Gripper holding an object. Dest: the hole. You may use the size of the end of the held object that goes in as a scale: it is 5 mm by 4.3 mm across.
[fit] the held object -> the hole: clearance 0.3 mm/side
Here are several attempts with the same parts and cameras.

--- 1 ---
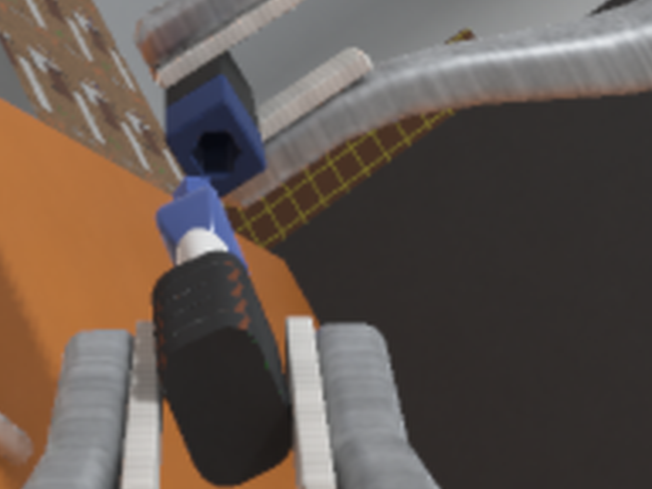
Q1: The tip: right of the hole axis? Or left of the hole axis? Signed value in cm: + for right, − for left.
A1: -0.3
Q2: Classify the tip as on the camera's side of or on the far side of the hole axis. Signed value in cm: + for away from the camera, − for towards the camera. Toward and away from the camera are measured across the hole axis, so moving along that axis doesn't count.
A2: 0.1
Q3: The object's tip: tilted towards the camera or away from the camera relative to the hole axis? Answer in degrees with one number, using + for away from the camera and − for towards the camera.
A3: 2
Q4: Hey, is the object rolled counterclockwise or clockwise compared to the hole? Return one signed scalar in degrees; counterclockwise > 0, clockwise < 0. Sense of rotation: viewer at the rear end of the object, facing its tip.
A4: -8

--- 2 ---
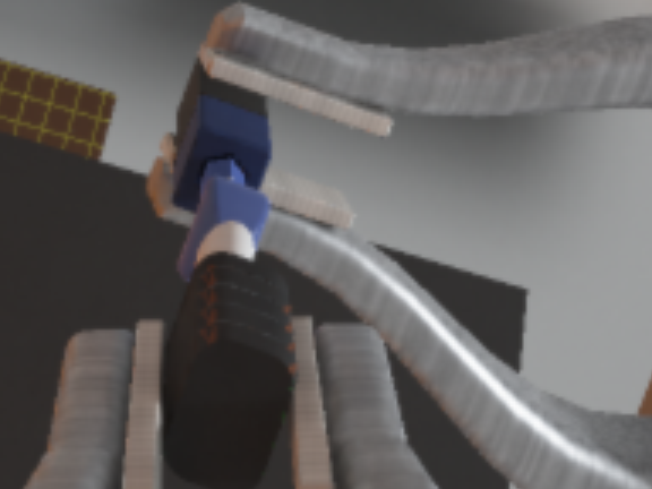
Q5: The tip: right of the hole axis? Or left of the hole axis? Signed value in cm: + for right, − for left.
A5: 0.0
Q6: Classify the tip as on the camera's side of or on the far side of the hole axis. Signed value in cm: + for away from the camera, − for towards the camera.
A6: 0.0
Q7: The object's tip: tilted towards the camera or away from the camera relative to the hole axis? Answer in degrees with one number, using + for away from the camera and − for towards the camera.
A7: 0
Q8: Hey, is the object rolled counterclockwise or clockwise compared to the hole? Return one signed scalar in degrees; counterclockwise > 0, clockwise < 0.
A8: 0

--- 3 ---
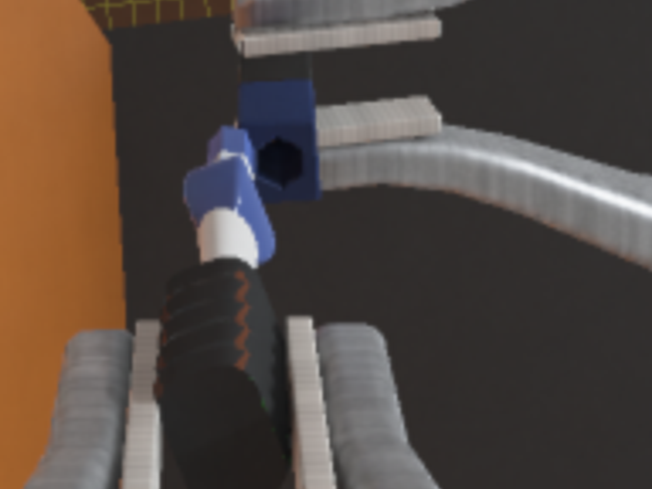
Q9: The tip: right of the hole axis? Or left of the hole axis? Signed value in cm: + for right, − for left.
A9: -0.5
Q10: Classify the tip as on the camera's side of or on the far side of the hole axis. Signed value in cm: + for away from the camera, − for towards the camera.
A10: -0.2
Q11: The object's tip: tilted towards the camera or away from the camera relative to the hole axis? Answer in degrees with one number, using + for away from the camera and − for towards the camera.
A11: 0
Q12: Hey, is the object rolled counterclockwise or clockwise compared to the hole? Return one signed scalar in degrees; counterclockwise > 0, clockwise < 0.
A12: 17

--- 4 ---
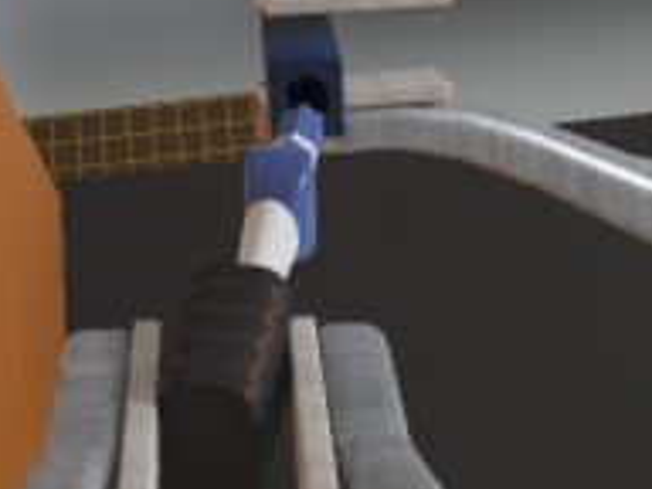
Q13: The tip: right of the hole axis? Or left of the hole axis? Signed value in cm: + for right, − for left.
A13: -0.1
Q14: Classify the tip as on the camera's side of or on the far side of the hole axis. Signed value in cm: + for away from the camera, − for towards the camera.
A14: -0.2
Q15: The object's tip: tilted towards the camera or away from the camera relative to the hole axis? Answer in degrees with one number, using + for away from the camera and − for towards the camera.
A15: -9
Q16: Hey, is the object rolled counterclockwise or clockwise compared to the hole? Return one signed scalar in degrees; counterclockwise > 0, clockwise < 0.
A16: -1

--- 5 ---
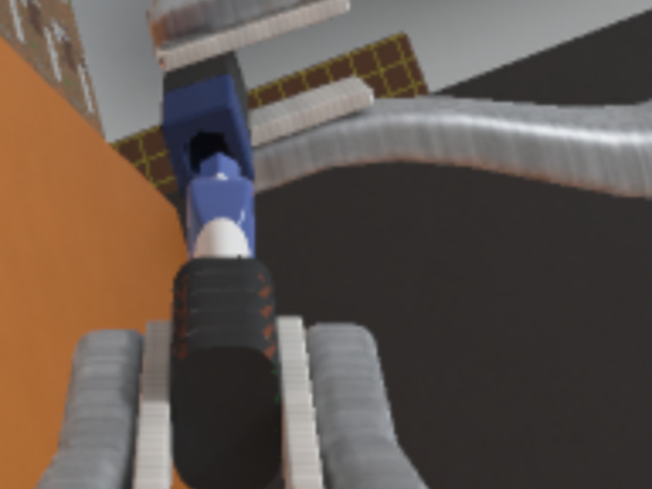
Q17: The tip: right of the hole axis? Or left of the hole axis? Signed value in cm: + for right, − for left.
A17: 0.1
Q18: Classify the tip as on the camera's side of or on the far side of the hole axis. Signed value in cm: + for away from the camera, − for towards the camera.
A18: 0.0
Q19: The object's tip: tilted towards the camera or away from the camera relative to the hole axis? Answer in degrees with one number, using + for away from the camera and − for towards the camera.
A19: 0
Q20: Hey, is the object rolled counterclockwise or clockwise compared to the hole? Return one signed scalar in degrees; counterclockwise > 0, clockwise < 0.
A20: -16
